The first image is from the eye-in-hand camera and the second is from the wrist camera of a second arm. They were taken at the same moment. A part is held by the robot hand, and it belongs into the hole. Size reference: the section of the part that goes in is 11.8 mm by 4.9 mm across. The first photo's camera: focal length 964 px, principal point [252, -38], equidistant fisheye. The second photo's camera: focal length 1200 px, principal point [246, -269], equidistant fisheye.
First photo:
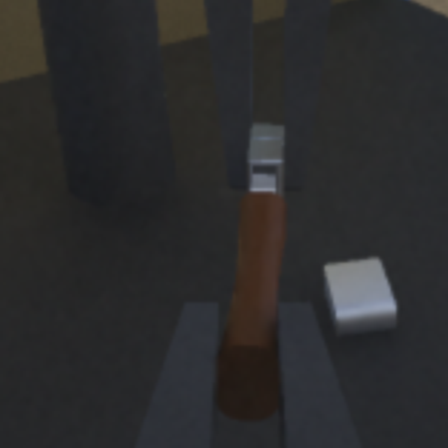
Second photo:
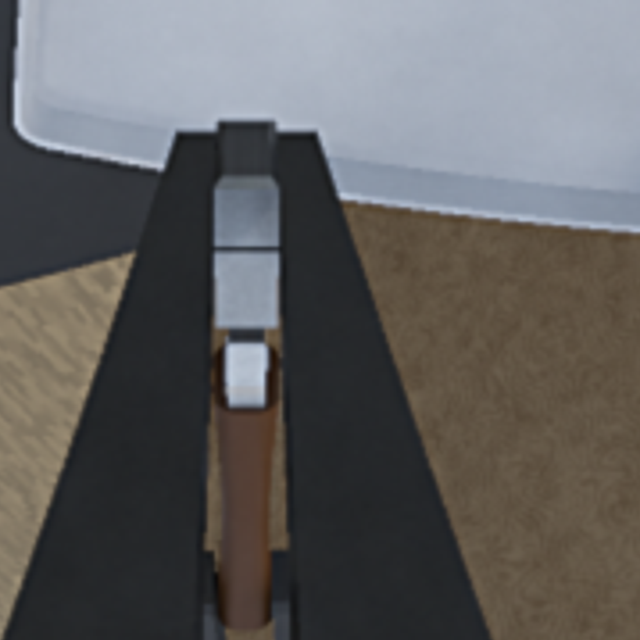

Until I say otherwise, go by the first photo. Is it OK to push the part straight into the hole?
Yes. It's lined up and straight, so push it straight in.
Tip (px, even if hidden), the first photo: [264, 198]
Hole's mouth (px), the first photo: [265, 190]
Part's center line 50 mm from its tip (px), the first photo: [253, 318]
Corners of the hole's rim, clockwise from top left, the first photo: [253, 165], [277, 165], [276, 215], [253, 214]
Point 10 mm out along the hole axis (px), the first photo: [263, 209]
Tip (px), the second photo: [246, 315]
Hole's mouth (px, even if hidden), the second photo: [246, 292]
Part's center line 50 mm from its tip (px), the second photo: [245, 533]
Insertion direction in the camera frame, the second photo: [0.00, -0.97, -0.26]
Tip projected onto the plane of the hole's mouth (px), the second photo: [246, 292]
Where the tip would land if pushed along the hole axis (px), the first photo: [265, 190]
